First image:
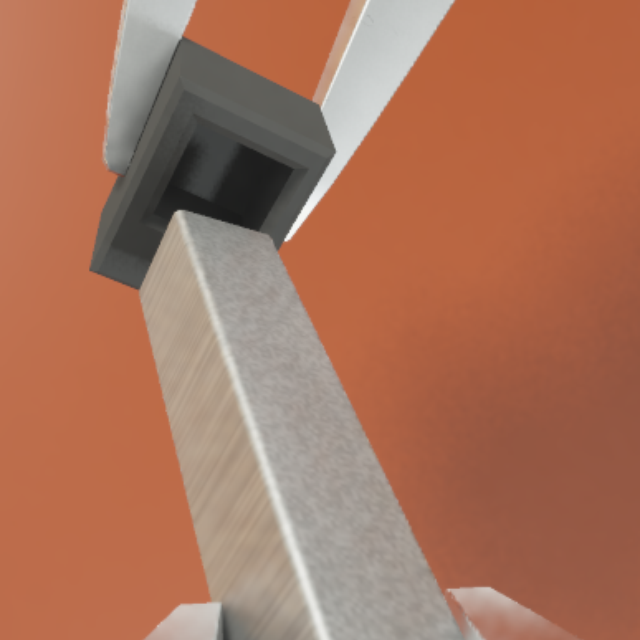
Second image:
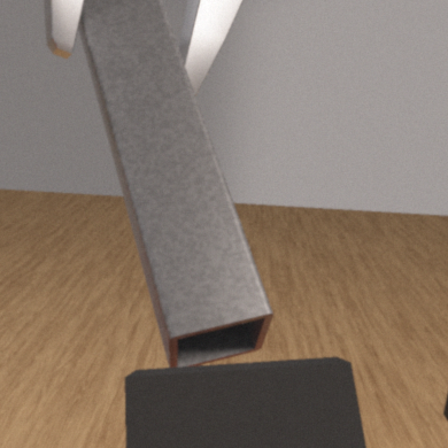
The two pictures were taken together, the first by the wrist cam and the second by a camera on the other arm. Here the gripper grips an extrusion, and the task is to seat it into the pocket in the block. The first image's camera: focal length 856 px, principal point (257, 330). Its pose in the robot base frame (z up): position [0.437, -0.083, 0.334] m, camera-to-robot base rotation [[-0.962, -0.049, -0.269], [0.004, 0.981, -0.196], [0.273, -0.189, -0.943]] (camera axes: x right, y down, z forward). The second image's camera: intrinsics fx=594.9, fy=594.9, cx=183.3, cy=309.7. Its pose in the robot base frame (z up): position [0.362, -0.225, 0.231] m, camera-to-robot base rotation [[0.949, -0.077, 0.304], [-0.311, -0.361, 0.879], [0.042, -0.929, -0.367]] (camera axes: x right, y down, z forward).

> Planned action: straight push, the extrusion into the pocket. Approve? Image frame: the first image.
Not yet. Swing the extrusion's rear end 10° left and 5° toward the camera, pivoting on its leading end. Roll it 2° clockwise, as seen from its rear end. Move the extrusion 4 mm right and 9 mm toward the camera. Then push it straight in.
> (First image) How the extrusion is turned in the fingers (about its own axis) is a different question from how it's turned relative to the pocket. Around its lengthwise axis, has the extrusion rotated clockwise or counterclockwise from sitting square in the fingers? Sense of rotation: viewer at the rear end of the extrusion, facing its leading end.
Clockwise
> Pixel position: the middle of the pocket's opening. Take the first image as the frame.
(223, 195)
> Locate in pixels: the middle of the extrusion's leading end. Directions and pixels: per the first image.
(205, 266)
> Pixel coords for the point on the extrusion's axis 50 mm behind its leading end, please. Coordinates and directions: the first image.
(272, 457)
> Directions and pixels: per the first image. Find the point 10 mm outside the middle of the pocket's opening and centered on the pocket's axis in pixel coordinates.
(224, 218)
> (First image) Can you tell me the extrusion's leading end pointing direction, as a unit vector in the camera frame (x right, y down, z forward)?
[-0.24, -0.60, 0.76]
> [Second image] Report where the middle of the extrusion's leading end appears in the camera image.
(218, 344)
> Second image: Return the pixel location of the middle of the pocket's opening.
(228, 392)
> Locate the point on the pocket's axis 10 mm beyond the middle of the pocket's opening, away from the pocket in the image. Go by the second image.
(223, 338)
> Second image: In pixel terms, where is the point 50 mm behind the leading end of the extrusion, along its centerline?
(157, 146)
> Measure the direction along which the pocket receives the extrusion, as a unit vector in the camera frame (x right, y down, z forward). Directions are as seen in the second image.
[0.06, 0.91, -0.40]
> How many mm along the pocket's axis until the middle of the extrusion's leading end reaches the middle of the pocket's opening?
12 mm
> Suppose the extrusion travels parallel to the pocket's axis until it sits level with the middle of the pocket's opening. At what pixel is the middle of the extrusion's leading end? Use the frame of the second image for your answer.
(224, 406)
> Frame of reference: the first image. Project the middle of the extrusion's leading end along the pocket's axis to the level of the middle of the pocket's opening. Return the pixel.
(204, 236)
